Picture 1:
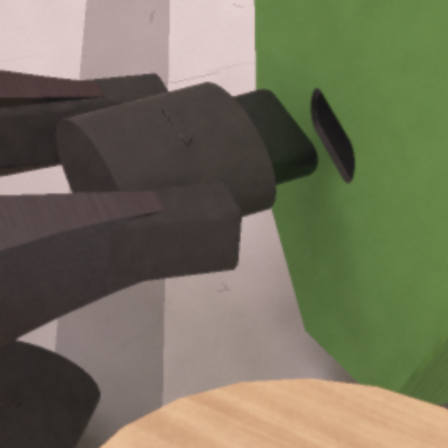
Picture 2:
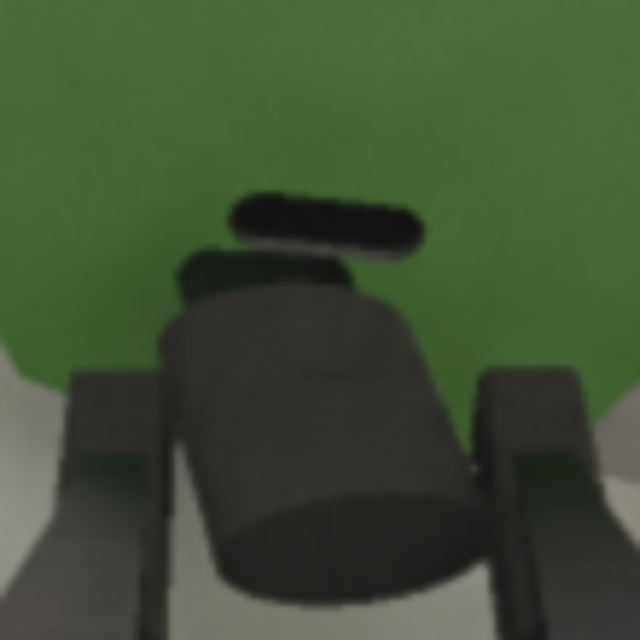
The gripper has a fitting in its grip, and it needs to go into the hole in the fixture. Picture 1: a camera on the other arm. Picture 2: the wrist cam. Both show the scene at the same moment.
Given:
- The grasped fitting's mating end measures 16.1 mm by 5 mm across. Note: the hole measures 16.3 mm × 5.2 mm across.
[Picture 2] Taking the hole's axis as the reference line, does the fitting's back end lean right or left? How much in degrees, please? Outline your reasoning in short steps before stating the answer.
Leading end at x=263, y=272
30 mm back along its center line: x=358, y=544
If it were straight, that would be at x=265, y=545
The difference has a component of 92.3 px right
At about 13.72 px/mm, that's 92.3 / 13.72 = 6.7 mm
Its back end leans asin(6.7 / 30) = 13° that way, so its leading end points left
So: 13 degrees right
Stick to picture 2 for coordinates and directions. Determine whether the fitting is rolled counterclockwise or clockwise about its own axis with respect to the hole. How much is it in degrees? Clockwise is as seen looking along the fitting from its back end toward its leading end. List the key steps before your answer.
Across its leading end, its midline runs from x=180, y=267 to x=342, y=276
Matched to the hole, that would run from x=177, y=276 to x=345, y=268
So it's rolled about 8° clockwise
So: 8 degrees clockwise
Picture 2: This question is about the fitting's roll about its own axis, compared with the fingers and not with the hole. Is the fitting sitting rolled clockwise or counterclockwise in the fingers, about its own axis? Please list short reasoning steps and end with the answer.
Across its leading end, its midline runs from x=180, y=267 to x=342, y=276
Square in the fingers, that would run from x=177, y=285 to x=347, y=259
So it's rolled about 16° clockwise
So: Clockwise
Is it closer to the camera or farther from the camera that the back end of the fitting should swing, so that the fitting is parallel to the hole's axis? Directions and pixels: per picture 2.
Closer
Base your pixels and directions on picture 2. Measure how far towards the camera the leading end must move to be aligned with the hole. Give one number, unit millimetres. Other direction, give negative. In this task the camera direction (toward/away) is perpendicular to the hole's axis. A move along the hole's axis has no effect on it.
1.4
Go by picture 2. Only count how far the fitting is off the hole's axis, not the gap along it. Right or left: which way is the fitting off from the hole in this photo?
It's off to the left.
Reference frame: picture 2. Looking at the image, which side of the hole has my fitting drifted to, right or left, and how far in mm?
Left, 5.7 mm
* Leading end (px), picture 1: x=289, y=130
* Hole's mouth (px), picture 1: x=332, y=135
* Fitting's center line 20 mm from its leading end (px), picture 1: x=163, y=165
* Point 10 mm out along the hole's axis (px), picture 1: x=262, y=143
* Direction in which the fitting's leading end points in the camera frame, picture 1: [0.89, -0.30, 0.33]
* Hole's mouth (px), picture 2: x=327, y=227
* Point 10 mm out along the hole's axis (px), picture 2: x=332, y=304
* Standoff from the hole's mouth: 4.0 mm
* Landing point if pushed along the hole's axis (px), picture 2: x=262, y=242
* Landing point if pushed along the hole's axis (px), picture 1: x=316, y=127
